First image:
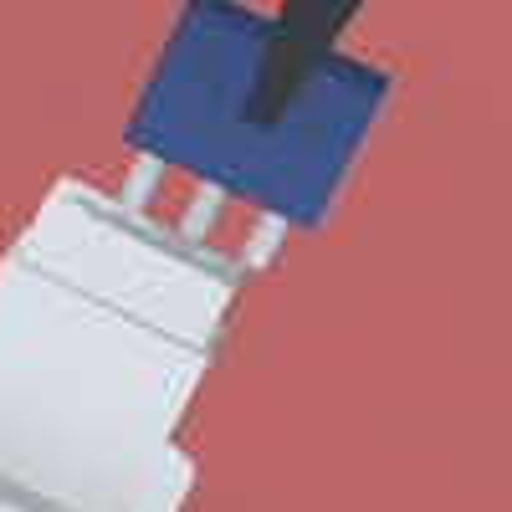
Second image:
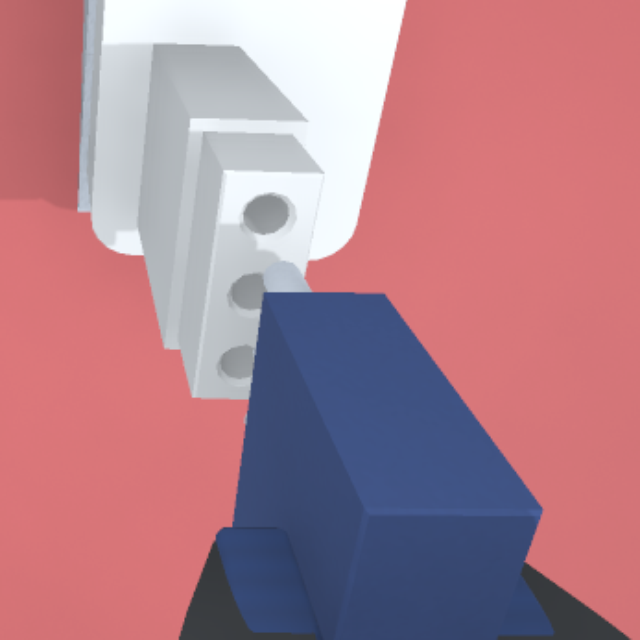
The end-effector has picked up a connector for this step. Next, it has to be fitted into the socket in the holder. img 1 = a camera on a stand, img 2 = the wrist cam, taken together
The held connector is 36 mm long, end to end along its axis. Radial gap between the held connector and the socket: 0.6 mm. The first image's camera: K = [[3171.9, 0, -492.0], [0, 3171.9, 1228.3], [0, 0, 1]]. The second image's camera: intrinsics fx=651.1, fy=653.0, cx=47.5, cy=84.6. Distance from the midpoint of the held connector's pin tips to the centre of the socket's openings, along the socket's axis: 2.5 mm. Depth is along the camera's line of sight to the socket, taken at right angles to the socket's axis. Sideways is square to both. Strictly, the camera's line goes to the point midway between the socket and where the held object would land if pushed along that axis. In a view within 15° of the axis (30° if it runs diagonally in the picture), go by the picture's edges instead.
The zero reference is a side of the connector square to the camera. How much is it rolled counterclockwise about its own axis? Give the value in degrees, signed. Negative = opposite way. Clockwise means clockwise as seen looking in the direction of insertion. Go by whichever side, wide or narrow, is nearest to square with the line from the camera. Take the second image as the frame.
-24.5
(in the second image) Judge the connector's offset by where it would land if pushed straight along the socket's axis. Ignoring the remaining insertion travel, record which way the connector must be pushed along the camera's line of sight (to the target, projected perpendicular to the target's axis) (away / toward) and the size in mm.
Toward, 7.4 mm
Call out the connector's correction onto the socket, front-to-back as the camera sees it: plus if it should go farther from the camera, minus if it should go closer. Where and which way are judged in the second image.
-7.4 mm
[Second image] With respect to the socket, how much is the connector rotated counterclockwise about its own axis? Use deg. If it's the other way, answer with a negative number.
1.9
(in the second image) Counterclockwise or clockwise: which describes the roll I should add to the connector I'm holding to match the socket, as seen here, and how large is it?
Clockwise, 1.9°.
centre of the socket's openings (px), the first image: [147, 231]
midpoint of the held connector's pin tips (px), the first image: [191, 232]
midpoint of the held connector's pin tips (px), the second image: [270, 351]
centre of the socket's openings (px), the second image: [254, 295]
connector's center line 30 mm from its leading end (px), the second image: [372, 590]
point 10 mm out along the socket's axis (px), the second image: [278, 349]
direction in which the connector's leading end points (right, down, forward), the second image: [0.01, -0.34, 0.94]
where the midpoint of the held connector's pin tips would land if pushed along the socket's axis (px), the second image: [265, 338]
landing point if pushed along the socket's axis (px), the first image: [185, 244]
